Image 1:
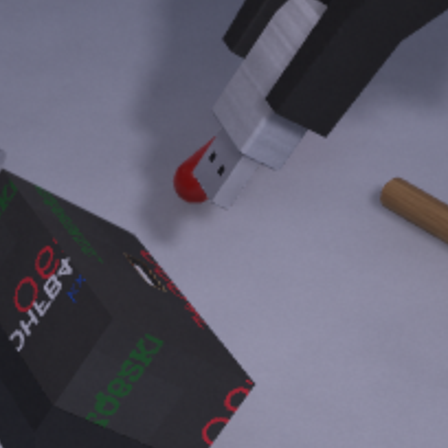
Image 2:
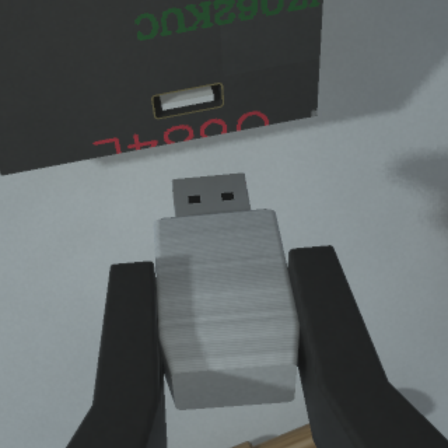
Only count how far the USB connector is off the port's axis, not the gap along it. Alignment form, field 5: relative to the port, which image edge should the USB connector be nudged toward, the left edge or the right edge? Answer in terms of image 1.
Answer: Left edge
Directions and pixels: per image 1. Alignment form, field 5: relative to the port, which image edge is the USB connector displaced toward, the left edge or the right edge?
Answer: Right edge
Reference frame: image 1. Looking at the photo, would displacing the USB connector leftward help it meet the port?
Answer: Yes
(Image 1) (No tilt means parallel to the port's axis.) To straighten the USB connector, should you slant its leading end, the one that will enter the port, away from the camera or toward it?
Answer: toward
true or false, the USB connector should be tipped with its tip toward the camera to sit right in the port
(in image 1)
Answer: true
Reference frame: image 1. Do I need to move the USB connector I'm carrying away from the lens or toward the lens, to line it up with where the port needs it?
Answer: I need to move it toward the lens.
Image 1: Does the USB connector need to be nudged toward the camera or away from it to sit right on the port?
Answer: Toward it
